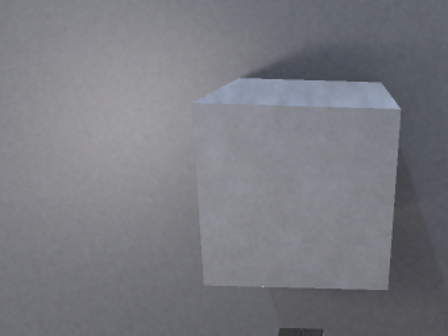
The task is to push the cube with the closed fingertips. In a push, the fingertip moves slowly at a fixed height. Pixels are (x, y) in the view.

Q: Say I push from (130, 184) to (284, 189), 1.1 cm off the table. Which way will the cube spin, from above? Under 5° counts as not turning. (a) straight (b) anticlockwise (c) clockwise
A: b
